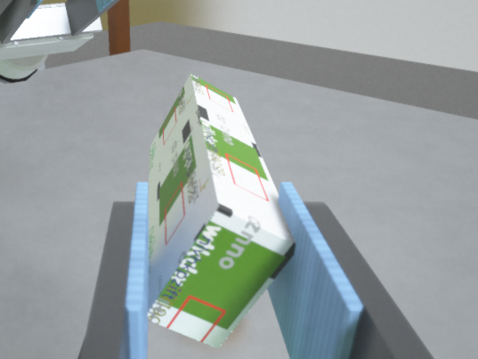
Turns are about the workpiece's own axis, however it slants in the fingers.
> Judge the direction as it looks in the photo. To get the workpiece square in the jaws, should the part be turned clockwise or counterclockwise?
Counterclockwise
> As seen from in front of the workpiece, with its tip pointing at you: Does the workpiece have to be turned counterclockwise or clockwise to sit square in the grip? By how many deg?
Clockwise, 28°
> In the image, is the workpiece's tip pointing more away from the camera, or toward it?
Away
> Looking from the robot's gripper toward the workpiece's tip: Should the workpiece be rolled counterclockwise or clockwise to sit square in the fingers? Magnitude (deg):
Counterclockwise, 28°
